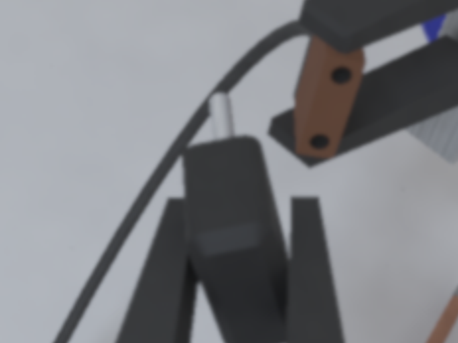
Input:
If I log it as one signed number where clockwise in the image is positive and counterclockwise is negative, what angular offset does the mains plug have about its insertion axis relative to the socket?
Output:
-22°
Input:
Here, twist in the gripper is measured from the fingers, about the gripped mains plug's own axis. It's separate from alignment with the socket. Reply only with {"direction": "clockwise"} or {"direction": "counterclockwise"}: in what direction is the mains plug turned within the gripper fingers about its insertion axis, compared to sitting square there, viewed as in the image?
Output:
{"direction": "counterclockwise"}
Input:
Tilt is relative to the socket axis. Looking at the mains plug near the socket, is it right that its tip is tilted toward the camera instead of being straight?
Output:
Yes
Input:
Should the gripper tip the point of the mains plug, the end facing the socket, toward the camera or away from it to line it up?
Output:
Away from it
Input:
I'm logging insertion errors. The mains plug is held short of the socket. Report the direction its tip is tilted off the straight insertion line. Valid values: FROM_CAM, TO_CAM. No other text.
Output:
TO_CAM
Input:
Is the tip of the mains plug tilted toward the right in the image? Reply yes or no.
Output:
no
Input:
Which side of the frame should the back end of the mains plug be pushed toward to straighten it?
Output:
Left
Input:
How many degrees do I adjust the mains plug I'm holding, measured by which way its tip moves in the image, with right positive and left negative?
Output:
5°
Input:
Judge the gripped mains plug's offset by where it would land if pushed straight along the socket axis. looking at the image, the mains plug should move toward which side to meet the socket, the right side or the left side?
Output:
the right side
